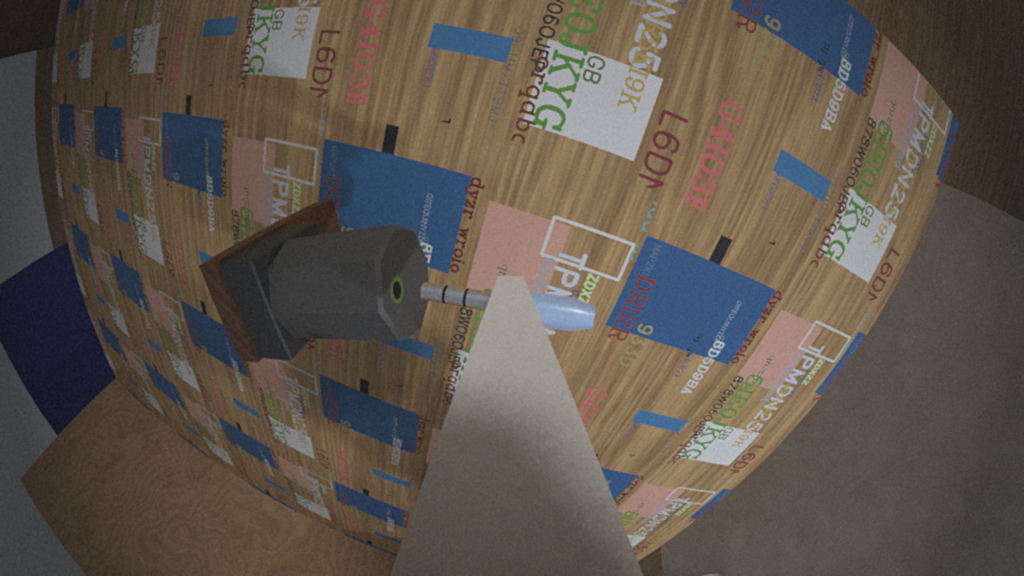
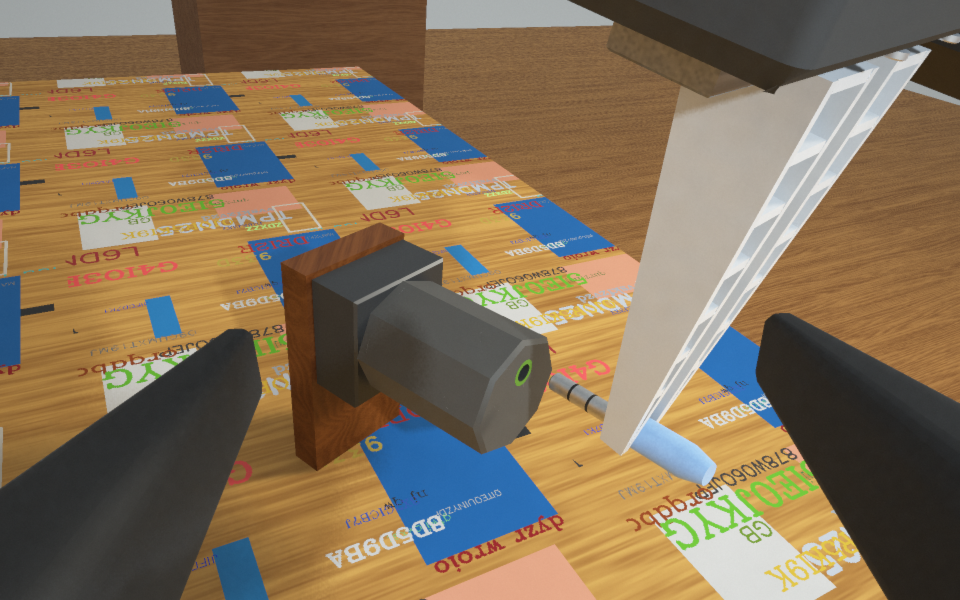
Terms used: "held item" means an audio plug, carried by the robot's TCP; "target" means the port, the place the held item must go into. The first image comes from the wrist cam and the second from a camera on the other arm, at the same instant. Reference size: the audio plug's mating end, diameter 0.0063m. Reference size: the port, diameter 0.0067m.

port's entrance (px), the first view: [397, 290]
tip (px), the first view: [421, 290]
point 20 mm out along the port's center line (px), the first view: [447, 288]
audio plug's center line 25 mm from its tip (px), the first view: [489, 301]
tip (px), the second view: [553, 380]
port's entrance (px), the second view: [523, 372]
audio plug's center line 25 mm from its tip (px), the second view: [611, 415]
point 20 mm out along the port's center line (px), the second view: [572, 398]
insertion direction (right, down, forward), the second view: [-0.78, -0.38, 0.50]
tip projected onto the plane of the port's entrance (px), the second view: [525, 365]
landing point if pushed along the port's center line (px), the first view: [393, 291]
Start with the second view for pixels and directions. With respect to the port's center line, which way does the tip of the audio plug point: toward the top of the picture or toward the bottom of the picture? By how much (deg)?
up, 3 deg
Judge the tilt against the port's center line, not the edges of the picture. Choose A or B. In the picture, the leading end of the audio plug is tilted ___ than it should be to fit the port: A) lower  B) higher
B
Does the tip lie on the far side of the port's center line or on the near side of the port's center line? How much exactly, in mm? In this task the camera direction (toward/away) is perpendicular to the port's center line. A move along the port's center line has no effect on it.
near side, 1 mm
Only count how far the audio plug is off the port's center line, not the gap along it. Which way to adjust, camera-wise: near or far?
Far.
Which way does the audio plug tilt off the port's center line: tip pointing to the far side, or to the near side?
far side
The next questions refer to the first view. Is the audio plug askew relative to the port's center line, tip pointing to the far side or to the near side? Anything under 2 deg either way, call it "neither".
neither
